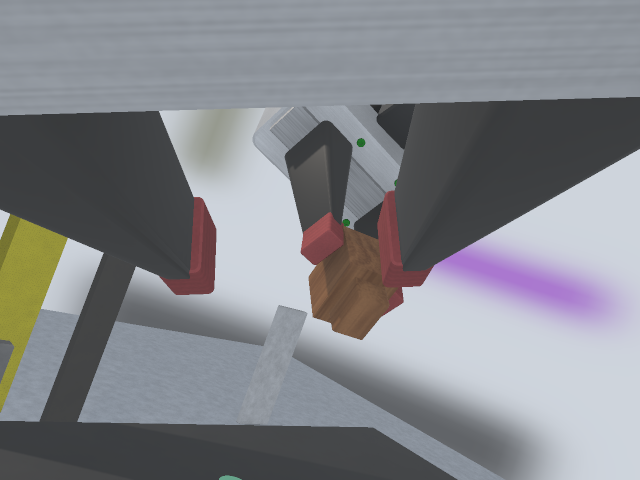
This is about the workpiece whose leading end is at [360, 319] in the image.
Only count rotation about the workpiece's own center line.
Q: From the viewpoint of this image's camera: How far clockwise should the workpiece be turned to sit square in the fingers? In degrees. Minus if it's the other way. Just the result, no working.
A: +19

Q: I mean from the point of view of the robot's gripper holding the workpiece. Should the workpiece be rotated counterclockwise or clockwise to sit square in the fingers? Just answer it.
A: counterclockwise
